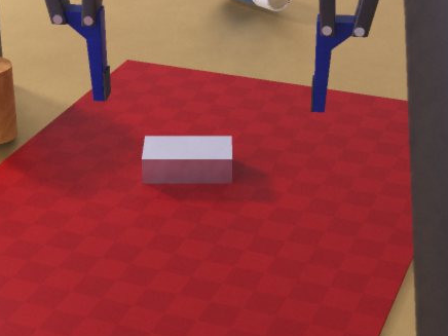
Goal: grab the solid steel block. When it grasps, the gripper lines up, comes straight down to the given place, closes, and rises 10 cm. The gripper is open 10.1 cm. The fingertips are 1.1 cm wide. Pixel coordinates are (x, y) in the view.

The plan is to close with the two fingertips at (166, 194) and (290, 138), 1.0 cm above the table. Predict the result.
A finger catches its edge, and pushes it aside.
